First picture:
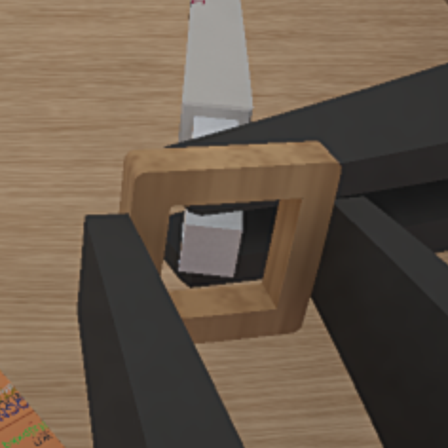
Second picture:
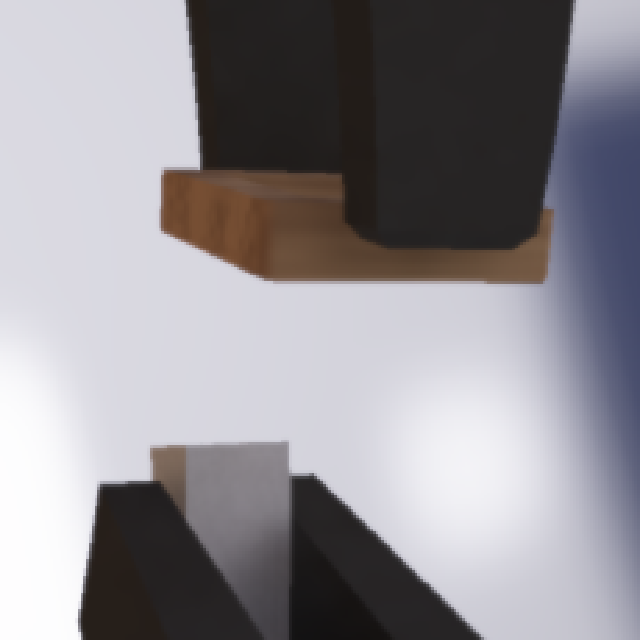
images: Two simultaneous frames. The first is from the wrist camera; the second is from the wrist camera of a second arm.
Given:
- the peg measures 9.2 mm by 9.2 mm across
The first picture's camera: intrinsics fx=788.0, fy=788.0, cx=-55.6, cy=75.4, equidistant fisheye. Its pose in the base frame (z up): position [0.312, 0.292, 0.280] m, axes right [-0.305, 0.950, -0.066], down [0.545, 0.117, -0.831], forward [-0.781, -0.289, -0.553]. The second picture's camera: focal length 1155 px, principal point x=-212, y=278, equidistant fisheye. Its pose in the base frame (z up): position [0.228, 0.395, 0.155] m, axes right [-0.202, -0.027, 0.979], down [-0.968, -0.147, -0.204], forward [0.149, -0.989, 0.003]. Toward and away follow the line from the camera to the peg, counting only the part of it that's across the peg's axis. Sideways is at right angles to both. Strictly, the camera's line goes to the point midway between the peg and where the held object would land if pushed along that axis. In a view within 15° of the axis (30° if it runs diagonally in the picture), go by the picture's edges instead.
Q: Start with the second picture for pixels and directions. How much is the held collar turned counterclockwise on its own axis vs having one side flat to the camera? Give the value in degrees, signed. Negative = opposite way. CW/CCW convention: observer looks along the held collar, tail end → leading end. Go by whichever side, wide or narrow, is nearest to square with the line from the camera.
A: 27.3
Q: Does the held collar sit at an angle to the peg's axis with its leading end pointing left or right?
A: left
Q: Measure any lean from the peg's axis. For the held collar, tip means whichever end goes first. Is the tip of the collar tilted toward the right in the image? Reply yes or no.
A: no
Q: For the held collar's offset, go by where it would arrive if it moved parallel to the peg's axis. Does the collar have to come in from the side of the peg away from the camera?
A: Yes
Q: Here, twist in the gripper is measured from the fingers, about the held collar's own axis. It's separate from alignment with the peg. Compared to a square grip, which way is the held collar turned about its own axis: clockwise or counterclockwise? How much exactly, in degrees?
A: 0.0 degrees
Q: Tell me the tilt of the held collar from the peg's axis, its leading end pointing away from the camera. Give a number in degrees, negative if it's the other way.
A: 17.1
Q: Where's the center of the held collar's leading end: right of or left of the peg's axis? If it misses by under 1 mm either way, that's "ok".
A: right
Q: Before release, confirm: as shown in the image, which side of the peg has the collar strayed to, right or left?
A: Right
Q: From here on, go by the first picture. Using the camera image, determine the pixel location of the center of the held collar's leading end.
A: x=213, y=235
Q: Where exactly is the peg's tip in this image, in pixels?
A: x=209, y=251
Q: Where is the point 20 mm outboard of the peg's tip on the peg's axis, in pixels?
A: x=205, y=329
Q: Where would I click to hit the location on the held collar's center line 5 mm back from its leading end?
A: x=225, y=256
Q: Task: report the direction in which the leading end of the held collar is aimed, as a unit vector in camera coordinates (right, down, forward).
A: [-0.01, -0.37, 0.93]
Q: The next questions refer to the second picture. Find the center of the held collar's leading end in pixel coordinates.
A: x=343, y=254
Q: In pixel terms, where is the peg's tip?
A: x=218, y=444
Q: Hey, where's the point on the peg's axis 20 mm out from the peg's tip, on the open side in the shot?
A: x=208, y=210
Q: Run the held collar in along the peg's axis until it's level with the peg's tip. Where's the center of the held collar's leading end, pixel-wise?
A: x=352, y=438
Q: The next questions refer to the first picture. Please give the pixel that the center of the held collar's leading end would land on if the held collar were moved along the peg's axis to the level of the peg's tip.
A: x=215, y=178
